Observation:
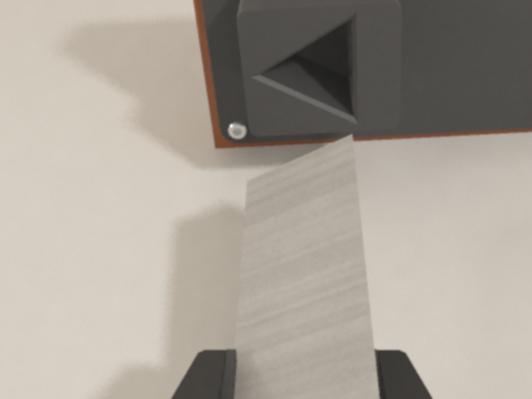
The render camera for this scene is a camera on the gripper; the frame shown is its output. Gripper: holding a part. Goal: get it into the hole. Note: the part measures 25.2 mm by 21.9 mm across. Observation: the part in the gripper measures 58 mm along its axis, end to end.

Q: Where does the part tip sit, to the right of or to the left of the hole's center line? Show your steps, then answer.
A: Tip at (315, 180), hole at (321, 73)
Gap along the axis ≈ 29.8 mm
Pushed straight in, it lands at (312, 112)
Its miss has a component of 10.6 px to the left
Scale that way ≈ 4.07 px/mm
Offset = 10.6 / 4.07 = 2.6 mm
=> Left
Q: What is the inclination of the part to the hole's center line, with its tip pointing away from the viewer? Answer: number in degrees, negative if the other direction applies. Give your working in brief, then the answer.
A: If it were straight, the part would be seen about 35° from end-on
It's seen about 43° from end-on
Its tail end leans 43 - 35 = 8° away from the viewer, so its tip points toward the viewer
=> -8
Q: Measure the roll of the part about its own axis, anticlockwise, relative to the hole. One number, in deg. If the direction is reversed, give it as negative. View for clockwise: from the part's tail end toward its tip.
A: -3
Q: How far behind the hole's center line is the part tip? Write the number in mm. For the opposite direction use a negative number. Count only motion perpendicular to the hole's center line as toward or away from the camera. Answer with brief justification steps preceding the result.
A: Tip at (315, 180), hole at (321, 73)
Gap along the axis ≈ 29.8 mm
Pushed straight in, it lands at (312, 112)
Its miss has a component of 38.6 px away from the viewer
Scale that way ≈ 3.62 px/mm
Offset = 38.6 / 3.62 = 10.7 mm
=> 10.7
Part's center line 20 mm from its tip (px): (317, 251)
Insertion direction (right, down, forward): [0.00, -0.54, 0.84]
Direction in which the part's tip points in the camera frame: [-0.01, -0.65, 0.76]
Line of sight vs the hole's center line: 26°
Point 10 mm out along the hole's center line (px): (322, 92)
